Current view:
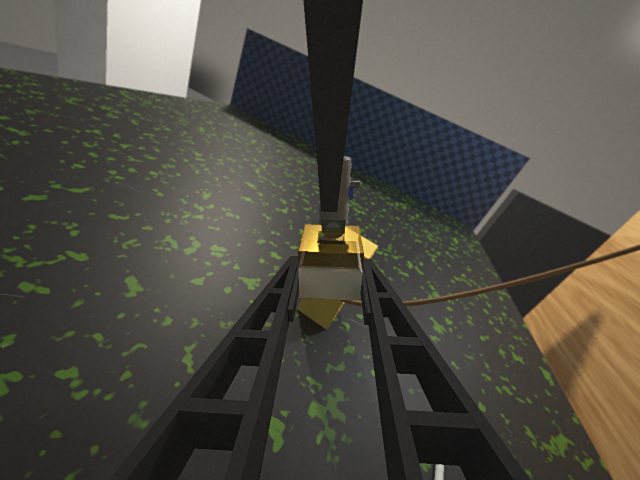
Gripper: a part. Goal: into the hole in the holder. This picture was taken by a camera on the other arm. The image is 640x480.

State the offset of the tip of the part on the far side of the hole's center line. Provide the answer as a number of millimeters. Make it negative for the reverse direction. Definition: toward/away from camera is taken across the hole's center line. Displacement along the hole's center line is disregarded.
1.1
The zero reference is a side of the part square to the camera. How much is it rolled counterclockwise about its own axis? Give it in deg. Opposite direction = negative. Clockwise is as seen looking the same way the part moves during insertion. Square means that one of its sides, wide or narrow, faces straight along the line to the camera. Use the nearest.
0.3
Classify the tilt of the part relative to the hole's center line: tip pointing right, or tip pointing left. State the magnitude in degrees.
Right, 0.2 deg
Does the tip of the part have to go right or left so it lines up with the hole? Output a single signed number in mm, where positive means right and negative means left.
-0.6
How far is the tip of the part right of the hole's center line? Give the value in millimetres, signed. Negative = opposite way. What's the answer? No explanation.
0.6
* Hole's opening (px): x=331, y=237
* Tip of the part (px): x=332, y=236
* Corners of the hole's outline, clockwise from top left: x=319, y=231, x=343, y=232, x=344, y=243, x=318, y=242
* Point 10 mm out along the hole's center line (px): x=332, y=215
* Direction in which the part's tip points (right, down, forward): [-0.01, 0.89, 0.46]
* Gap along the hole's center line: 0.1 mm
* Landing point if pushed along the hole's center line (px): x=332, y=236
